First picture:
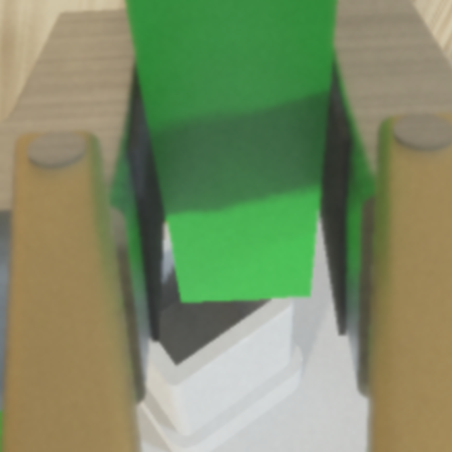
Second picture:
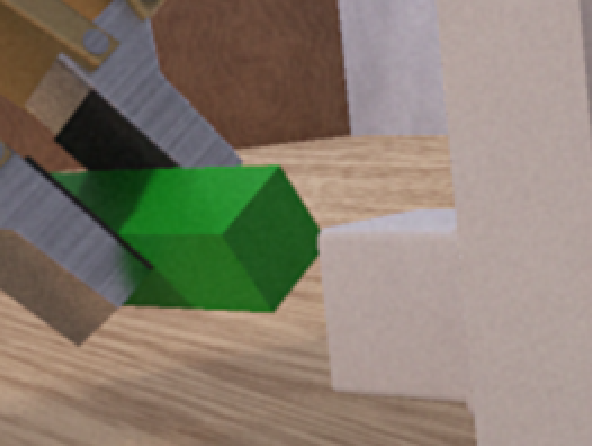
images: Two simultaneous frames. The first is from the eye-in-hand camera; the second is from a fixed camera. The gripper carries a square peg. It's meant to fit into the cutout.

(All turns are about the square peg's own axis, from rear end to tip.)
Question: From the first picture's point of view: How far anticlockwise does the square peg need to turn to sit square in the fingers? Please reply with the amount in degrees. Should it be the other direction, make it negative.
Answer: 0
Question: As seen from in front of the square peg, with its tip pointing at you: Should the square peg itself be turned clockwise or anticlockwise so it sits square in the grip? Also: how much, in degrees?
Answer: 0°
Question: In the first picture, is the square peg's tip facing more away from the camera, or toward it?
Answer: away
